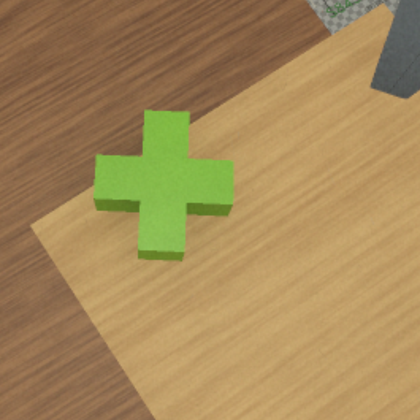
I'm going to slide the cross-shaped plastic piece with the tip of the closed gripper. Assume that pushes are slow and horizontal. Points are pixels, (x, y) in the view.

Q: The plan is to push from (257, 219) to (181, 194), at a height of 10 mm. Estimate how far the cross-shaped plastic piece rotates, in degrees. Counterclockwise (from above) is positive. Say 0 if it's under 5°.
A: 0
